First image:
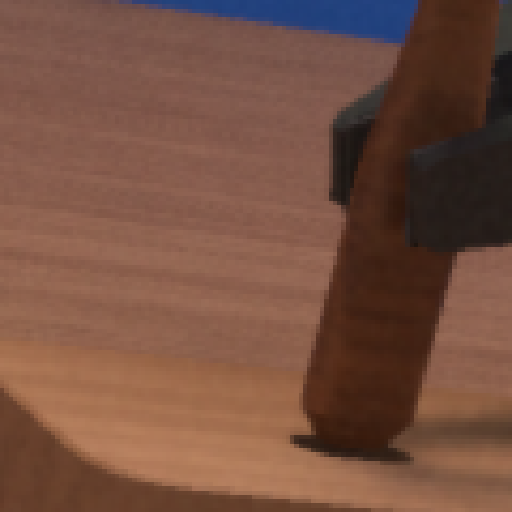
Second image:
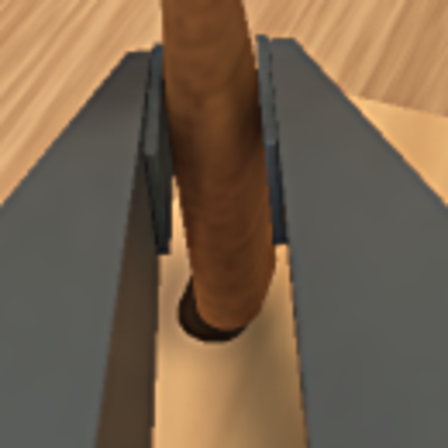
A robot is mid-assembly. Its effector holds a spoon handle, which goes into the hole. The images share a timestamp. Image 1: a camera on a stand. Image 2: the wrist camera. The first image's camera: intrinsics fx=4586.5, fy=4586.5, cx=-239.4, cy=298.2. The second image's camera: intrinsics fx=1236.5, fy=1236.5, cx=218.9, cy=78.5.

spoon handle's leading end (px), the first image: [348, 441]
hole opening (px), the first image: [351, 449]
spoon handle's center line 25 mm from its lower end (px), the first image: [396, 253]
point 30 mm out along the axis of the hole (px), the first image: [399, 217]
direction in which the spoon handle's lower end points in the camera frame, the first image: [-0.20, 0.94, 0.27]
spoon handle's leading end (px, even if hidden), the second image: [239, 299]
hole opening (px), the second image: [222, 292]
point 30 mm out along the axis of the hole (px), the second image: [217, 140]
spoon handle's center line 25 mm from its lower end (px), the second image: [223, 174]
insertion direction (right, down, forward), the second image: [0.02, 0.71, 0.70]
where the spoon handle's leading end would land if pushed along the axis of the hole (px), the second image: [239, 301]
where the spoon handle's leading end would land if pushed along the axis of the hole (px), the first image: [348, 444]
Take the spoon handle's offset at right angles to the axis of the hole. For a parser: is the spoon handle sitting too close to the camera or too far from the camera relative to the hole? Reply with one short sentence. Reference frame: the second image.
It is too close to the camera.
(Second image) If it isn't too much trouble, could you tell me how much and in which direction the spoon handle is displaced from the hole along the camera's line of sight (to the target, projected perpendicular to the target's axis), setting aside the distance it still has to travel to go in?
1.4 mm toward the camera
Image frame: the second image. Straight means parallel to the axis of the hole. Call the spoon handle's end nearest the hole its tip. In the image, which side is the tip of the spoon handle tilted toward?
Right
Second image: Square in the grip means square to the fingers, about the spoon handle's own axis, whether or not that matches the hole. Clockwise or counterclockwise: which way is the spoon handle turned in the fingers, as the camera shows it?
clockwise
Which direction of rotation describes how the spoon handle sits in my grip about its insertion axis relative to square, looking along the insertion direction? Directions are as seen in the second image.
Clockwise
